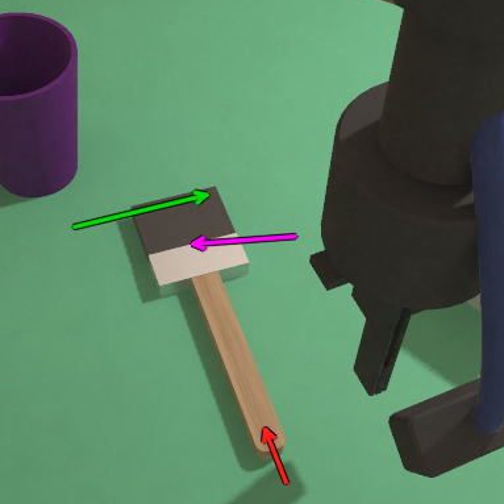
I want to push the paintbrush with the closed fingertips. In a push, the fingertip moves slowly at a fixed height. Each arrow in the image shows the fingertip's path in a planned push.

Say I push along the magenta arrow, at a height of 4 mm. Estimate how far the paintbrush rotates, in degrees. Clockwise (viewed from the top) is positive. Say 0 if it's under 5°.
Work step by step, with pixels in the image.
The push goes from (295, 236) to (193, 244).
In the image, it goes mostly left.
The center of mass is at (205, 282).
The push's line passes above the center of mass.
Pushing left, above the center of mass, turns it counterclockwise.
Answer: -17
